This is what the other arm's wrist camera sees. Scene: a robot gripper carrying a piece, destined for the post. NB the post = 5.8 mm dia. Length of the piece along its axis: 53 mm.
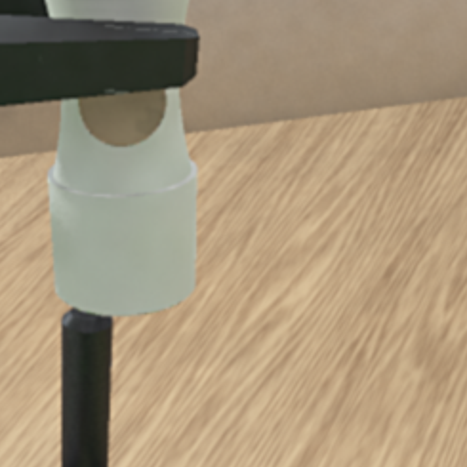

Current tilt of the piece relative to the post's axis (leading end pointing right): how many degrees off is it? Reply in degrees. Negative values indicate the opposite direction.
3
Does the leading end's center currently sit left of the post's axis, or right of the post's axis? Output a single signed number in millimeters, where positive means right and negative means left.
4.0
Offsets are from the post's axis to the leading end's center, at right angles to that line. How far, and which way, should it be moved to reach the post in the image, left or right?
4.0 mm left
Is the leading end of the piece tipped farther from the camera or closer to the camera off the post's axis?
closer
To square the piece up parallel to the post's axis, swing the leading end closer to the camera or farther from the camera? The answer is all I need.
farther
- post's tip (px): (87, 311)
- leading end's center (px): (125, 286)
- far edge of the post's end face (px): (88, 303)
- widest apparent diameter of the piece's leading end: 140 px
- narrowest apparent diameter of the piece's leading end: 58 px
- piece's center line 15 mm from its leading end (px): (121, 148)
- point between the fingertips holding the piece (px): (186, 25)
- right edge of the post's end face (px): (105, 312)
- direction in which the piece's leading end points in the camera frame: [0.05, 0.83, 0.56]
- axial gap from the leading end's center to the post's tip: 3.2 mm
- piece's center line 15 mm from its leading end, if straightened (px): (130, 150)
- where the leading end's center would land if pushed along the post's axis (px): (123, 312)
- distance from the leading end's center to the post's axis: 4.0 mm
